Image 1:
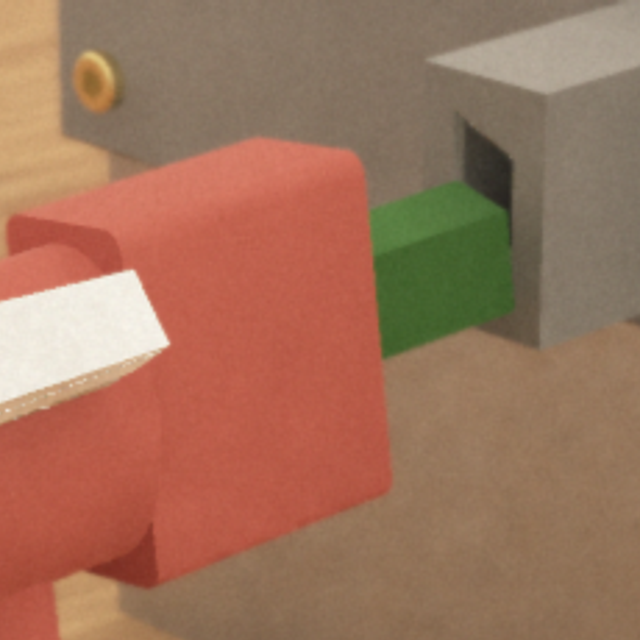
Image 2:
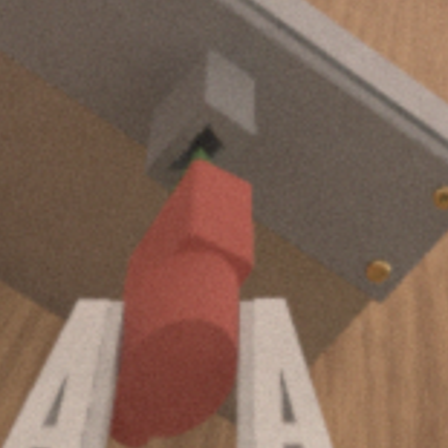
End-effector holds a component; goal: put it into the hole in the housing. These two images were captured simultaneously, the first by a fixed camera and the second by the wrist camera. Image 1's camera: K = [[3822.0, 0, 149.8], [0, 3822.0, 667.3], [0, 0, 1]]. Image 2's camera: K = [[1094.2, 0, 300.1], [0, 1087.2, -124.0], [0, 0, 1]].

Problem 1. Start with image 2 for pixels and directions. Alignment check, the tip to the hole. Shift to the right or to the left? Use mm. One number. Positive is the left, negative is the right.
-0.5

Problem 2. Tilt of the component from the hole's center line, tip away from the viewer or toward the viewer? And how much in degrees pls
Toward, 1 degree

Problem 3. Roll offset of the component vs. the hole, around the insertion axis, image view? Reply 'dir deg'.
ccw 7

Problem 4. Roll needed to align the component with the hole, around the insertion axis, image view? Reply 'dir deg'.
cw 7

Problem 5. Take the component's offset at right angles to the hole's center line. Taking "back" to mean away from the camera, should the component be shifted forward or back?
forward

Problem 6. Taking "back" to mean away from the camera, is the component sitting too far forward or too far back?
too far back
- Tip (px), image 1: (489, 256)
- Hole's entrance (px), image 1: (482, 205)
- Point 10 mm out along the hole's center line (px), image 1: (357, 246)
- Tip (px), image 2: (194, 173)
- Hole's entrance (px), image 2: (199, 154)
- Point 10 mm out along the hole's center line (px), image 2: (196, 190)
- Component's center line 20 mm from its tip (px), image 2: (187, 253)
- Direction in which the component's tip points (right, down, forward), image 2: [-0.04, -0.27, 0.96]
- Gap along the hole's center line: 0.6 mm
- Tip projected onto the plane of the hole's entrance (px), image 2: (195, 171)
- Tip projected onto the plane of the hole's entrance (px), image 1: (496, 254)

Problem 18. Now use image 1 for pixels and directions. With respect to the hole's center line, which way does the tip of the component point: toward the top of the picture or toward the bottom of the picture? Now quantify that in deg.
Up, 1 degree

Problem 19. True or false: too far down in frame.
True

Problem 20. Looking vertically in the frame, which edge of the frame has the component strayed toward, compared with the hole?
The bottom edge
